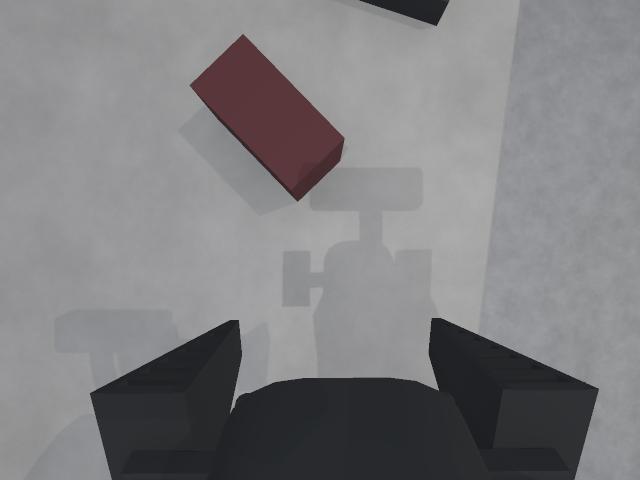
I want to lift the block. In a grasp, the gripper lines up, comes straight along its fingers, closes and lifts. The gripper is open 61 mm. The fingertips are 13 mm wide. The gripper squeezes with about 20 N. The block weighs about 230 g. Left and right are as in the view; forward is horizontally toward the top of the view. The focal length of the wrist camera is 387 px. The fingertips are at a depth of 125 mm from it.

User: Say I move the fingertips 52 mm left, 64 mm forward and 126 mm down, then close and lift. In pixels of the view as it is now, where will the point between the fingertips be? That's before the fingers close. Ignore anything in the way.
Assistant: (249, 193)

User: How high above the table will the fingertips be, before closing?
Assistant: 44 mm

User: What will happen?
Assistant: A finger hits the block on the way in.

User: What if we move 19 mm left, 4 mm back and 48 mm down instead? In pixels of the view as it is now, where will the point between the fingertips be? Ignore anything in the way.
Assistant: (290, 319)
